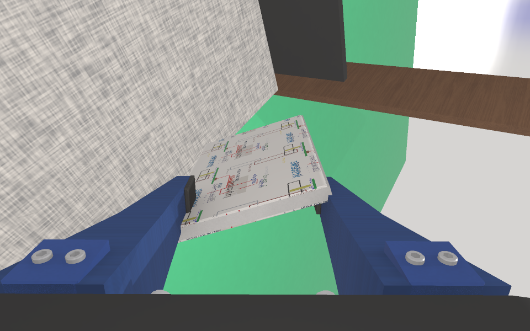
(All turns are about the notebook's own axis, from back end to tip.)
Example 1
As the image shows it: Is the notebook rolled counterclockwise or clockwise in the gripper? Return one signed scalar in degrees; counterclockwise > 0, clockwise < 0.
18
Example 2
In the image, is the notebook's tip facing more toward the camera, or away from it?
Away
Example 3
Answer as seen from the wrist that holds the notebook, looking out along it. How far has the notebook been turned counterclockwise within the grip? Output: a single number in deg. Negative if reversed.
18
